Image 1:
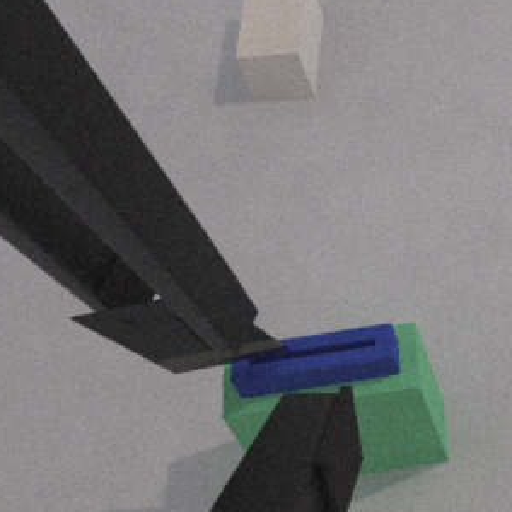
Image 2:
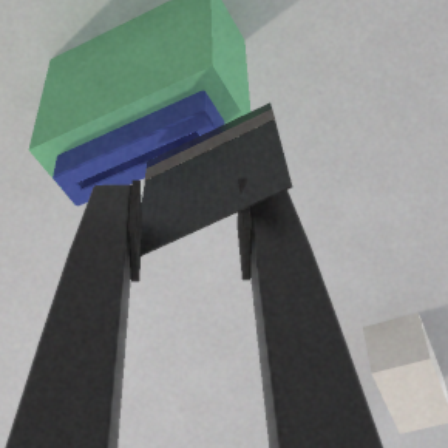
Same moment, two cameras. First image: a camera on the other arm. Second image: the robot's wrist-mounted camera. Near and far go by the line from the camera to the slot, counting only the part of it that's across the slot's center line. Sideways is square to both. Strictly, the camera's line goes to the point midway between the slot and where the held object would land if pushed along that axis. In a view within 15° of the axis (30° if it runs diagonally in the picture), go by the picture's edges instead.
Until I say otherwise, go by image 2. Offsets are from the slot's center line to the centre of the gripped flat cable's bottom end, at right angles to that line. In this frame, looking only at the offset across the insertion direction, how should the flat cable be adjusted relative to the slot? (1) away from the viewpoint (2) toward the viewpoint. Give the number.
1

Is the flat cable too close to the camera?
Yes.

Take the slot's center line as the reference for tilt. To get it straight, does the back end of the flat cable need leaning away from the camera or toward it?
Away from the camera

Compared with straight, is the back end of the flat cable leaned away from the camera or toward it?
Toward the camera

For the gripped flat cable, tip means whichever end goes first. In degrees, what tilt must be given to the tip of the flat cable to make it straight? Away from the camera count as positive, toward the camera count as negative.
-17°

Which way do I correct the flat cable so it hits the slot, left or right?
left

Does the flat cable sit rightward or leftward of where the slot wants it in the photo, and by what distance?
Rightward, 14.1 mm

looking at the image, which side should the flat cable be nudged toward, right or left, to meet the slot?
left

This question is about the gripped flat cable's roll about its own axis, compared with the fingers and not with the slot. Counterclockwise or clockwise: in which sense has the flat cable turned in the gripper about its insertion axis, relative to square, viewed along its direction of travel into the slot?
Counterclockwise

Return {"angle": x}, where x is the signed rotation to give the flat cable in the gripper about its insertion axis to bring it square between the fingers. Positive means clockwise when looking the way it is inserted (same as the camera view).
{"angle": 26}
